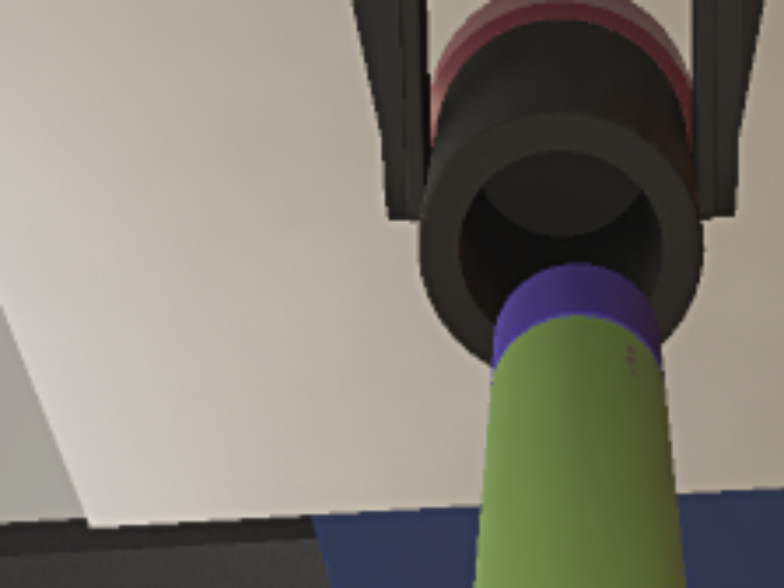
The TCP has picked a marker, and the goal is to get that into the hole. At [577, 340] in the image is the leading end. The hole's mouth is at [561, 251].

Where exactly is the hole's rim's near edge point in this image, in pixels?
[560, 150]
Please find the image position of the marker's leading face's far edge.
[577, 406]
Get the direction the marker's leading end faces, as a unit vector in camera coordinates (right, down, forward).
[-0.02, -0.48, 0.87]
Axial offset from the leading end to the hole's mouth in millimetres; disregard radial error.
29.5 mm
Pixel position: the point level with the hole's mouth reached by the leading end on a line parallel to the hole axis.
[576, 231]
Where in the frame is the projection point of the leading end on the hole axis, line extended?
[560, 362]
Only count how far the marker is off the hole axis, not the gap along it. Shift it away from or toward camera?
Away
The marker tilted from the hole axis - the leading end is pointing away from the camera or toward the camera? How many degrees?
0°
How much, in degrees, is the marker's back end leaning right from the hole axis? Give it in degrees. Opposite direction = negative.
0
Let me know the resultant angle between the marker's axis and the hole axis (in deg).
0°
